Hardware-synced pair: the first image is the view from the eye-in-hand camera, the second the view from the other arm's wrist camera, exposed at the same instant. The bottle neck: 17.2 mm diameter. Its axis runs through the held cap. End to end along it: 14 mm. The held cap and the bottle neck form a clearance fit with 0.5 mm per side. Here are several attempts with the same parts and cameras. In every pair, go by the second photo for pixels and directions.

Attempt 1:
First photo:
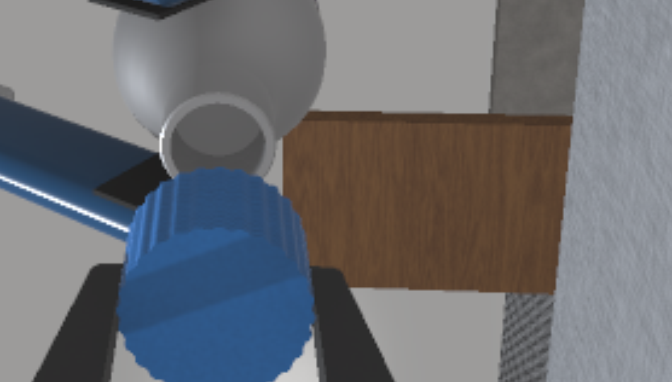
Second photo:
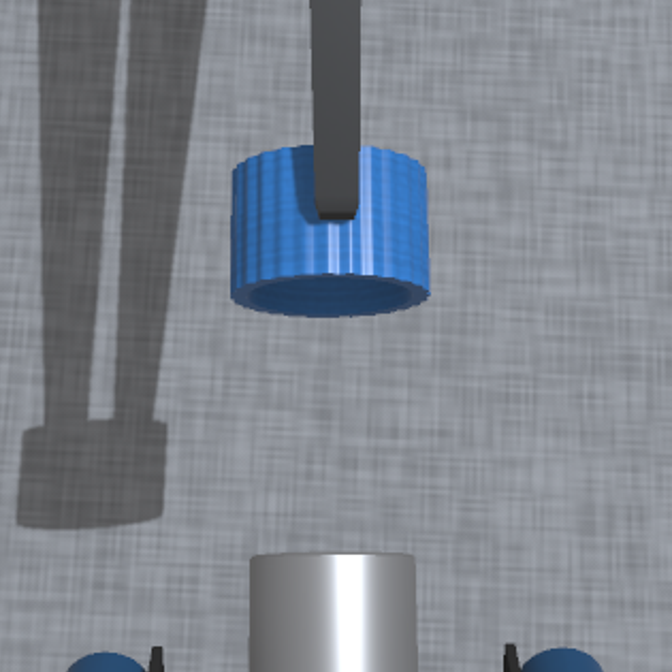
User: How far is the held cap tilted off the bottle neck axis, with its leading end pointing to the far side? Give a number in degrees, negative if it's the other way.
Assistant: 0
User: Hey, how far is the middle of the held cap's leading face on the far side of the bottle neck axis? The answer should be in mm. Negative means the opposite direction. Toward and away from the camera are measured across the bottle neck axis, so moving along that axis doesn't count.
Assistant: 0.0
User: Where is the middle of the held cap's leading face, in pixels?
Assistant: (330, 297)

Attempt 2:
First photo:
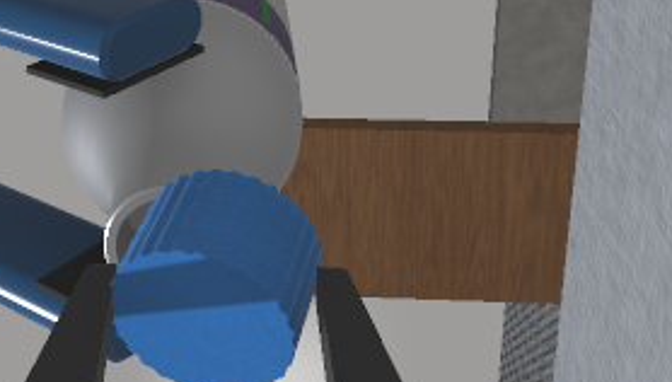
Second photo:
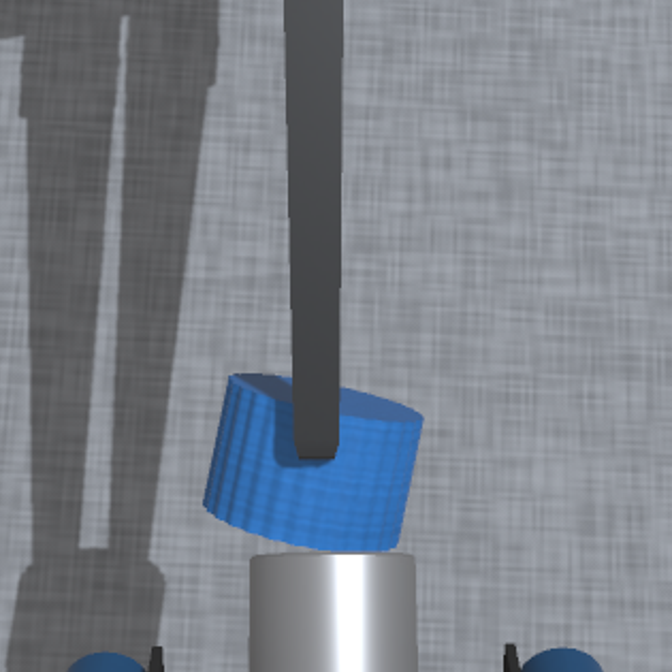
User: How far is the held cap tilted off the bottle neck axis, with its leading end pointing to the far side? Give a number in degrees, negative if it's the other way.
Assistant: 17
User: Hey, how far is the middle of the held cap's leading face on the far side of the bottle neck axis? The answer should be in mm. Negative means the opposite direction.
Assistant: 7.9
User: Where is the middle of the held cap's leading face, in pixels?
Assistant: (300, 521)

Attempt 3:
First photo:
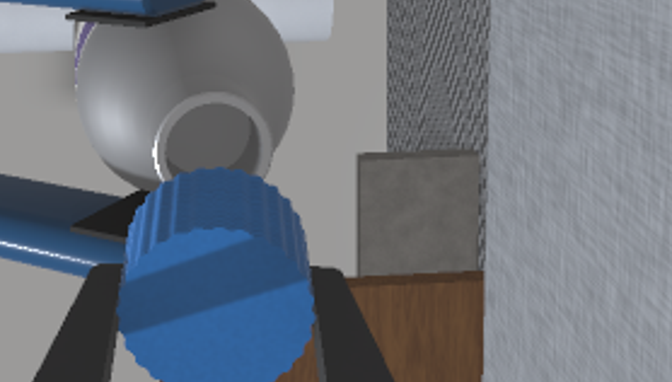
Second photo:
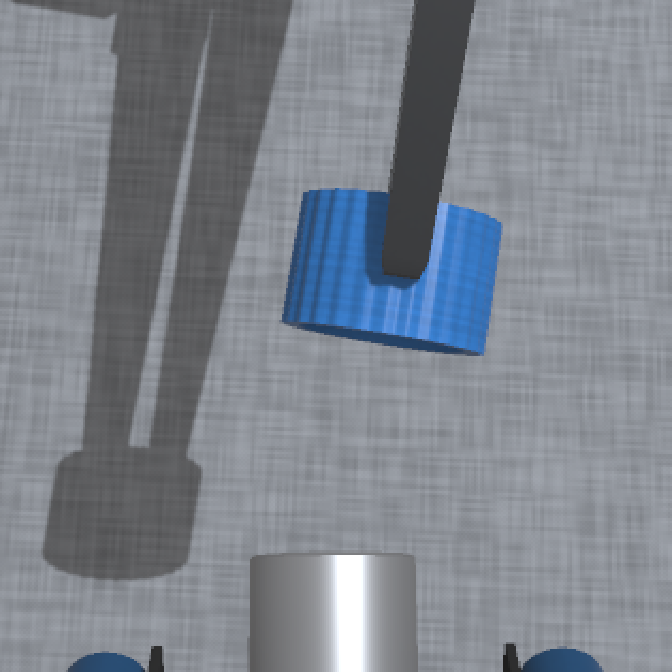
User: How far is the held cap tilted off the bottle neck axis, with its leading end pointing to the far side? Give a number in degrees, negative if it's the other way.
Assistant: 8
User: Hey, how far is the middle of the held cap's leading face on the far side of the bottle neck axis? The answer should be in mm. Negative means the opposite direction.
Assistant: -2.5
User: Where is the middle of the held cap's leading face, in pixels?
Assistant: (382, 339)

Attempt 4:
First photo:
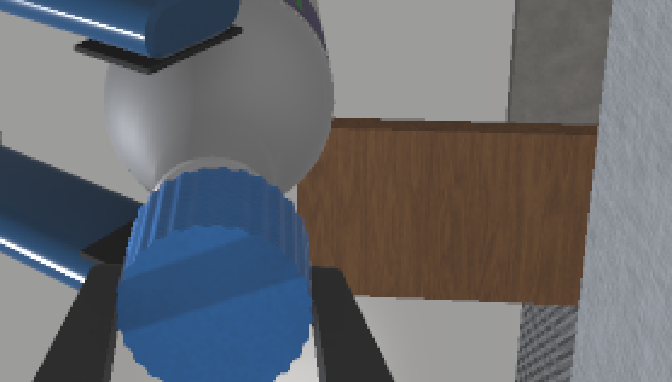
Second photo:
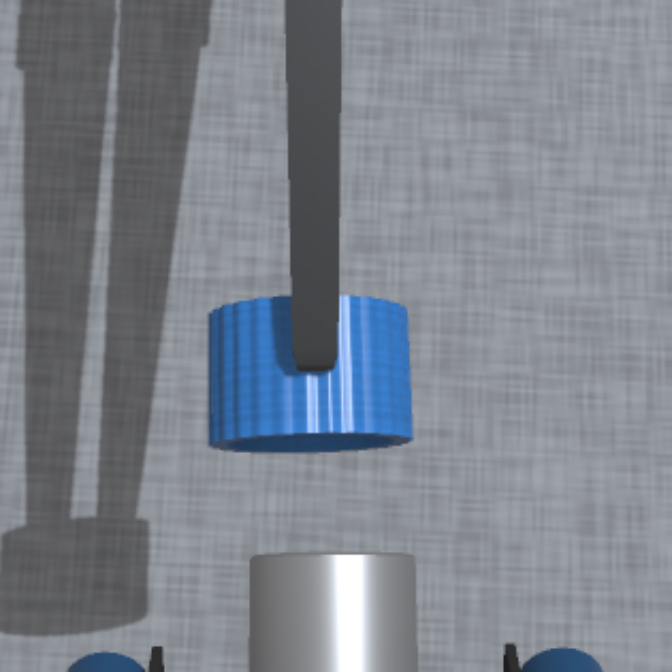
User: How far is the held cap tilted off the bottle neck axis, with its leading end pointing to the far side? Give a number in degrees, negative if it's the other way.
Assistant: 1
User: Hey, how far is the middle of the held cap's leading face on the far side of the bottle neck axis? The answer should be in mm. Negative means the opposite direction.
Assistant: 1.1
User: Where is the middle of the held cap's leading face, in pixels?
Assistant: (310, 443)

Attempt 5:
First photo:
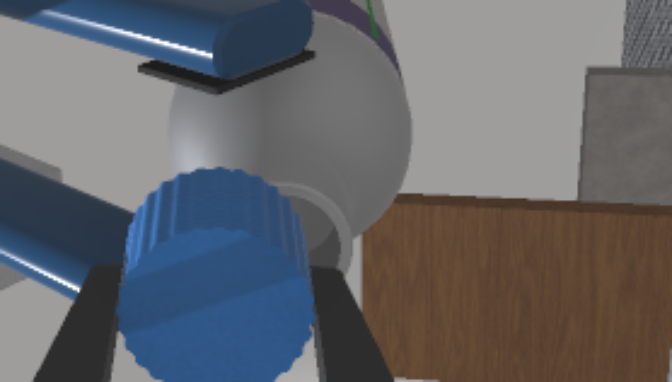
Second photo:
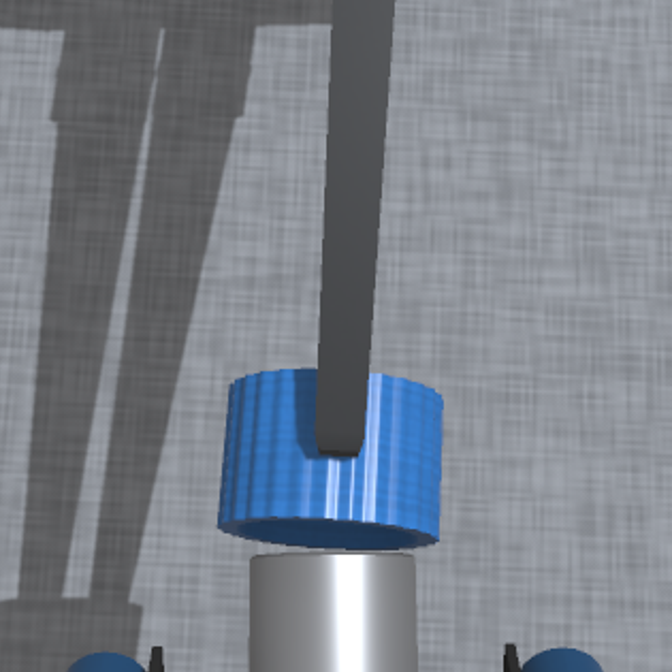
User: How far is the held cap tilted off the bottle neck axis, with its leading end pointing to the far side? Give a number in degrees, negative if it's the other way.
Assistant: -4
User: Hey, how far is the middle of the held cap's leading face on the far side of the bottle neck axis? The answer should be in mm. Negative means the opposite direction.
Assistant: -8.1
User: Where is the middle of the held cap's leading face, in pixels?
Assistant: (327, 534)
